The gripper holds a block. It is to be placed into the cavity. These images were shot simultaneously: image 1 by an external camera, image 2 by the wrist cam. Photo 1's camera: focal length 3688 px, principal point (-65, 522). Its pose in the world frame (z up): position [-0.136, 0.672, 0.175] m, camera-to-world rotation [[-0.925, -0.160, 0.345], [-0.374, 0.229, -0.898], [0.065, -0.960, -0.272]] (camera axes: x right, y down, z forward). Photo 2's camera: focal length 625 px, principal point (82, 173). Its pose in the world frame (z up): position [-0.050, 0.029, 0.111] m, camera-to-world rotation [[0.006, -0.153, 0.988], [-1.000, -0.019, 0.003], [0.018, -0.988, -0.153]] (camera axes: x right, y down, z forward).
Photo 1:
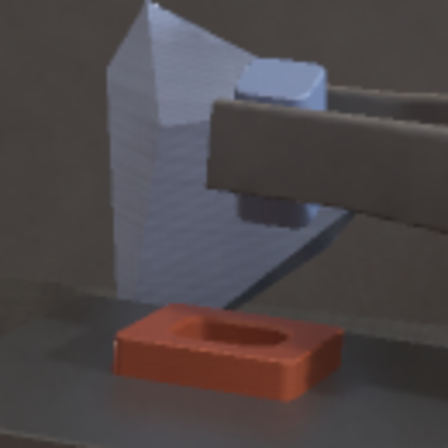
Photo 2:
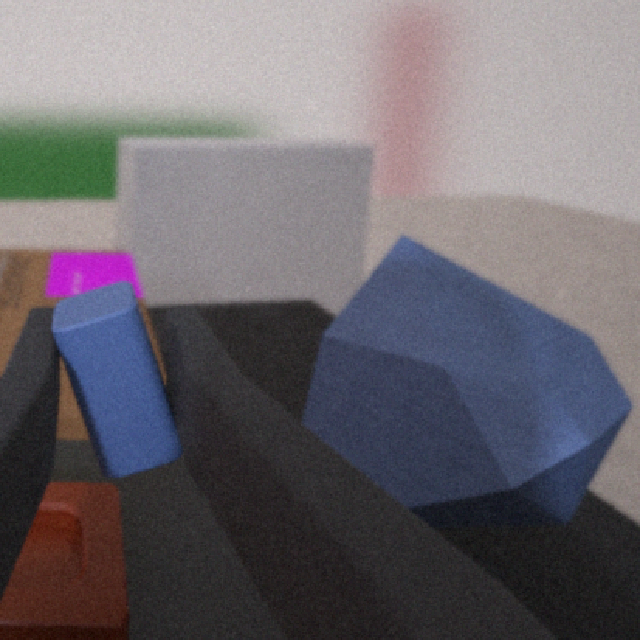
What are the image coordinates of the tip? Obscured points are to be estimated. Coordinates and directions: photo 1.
(280, 208)

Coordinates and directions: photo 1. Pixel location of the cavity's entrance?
(230, 331)

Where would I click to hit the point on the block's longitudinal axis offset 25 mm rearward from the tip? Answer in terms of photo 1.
(279, 87)

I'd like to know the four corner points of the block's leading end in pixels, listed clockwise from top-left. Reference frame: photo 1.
(257, 187), (325, 196), (304, 230), (234, 220)

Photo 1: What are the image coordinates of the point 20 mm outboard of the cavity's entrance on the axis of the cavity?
(240, 223)

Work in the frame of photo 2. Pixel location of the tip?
(140, 446)

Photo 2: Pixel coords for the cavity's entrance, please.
(28, 540)

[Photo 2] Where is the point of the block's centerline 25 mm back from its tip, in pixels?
(96, 315)

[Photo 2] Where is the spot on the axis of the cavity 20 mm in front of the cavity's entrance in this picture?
(29, 438)

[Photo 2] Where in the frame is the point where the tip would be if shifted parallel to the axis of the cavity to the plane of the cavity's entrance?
(137, 550)

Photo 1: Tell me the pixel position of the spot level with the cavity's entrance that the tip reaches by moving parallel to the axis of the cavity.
(270, 313)

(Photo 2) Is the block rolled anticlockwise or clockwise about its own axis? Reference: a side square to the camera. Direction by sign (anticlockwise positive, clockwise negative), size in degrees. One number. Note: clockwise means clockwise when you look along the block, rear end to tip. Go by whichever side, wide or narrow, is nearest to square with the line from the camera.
-6

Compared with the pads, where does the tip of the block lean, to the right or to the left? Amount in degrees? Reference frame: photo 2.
right, 17°

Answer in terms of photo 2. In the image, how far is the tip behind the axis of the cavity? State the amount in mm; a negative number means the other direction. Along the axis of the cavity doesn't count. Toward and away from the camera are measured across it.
-1.5

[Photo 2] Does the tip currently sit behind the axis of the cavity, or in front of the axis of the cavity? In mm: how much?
in front, 1.5 mm

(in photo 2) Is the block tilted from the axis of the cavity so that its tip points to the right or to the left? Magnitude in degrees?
right, 19°

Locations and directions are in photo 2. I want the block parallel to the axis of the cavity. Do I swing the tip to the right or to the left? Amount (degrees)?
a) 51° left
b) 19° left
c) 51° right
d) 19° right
b

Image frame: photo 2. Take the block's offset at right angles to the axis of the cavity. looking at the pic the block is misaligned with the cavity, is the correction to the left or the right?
to the left
